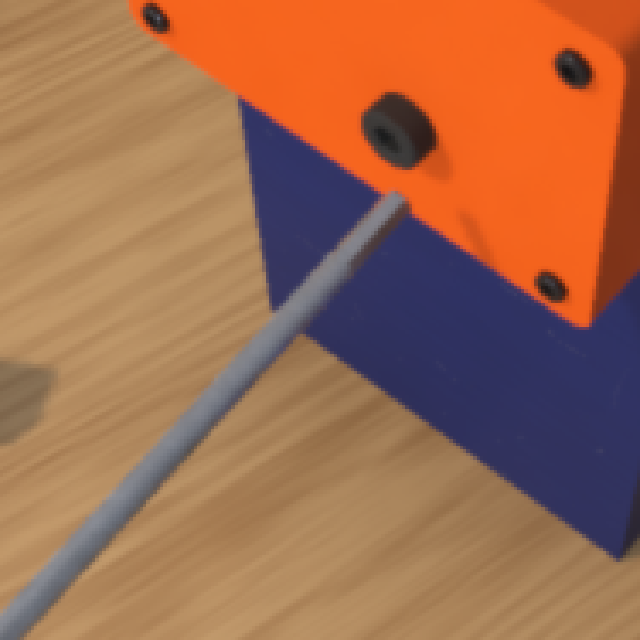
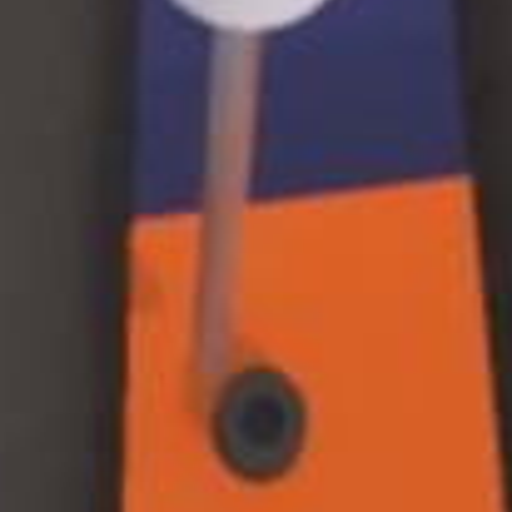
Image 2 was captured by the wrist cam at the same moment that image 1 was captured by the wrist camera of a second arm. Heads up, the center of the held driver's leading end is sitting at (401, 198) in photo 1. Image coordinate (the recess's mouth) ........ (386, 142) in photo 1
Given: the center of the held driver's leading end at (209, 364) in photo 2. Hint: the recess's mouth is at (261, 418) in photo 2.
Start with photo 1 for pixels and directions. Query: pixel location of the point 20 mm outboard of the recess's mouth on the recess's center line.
(262, 257)

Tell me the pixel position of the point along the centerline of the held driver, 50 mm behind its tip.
(86, 544)

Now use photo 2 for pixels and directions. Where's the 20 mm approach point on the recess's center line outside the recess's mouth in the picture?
(276, 366)

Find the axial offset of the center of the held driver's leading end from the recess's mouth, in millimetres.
2.5 mm

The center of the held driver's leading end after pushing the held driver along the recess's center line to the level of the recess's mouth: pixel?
(208, 370)

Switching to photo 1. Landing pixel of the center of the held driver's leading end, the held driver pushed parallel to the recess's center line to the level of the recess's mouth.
(415, 184)

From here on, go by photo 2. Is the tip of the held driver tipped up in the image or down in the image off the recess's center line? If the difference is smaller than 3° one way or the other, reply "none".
Down

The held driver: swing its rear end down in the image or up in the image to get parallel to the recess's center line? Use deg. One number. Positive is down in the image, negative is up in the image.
11

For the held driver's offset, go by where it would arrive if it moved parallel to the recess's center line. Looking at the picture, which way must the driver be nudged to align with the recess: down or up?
Down

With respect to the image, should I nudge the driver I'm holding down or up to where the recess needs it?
down

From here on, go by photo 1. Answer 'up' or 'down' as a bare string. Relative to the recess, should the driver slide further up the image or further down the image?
up

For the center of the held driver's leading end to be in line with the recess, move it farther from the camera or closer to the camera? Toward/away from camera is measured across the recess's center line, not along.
Closer

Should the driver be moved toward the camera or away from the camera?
toward the camera

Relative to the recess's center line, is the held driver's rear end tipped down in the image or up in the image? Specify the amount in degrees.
Down, 4°

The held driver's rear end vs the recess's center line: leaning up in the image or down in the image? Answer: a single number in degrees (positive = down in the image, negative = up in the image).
4
